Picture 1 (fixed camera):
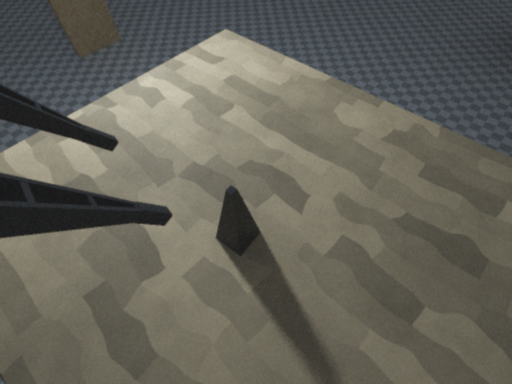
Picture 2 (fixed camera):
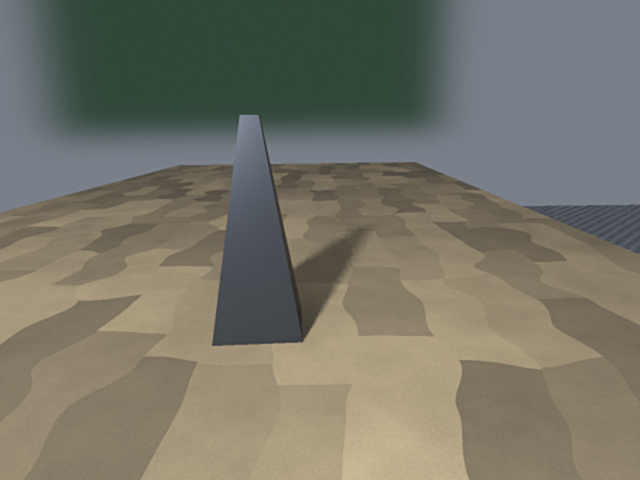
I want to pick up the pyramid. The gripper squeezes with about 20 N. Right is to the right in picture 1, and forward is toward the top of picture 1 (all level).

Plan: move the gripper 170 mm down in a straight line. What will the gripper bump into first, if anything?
The table
